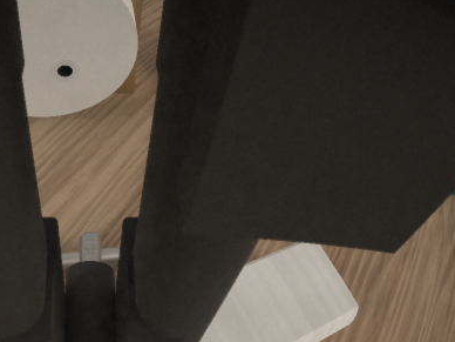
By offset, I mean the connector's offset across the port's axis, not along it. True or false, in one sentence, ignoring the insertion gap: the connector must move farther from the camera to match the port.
True, it must move farther from the camera.
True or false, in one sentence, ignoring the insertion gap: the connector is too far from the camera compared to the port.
False, it is not too far from the camera.
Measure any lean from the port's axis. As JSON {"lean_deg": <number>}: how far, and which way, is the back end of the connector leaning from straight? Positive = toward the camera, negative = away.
{"lean_deg": 3}
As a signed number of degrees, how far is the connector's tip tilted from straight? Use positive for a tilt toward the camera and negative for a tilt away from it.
-3°
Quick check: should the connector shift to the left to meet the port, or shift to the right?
It should shift to the left.
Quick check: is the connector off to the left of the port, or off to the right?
It's off to the right.
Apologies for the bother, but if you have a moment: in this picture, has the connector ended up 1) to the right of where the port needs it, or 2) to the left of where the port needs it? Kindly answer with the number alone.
1
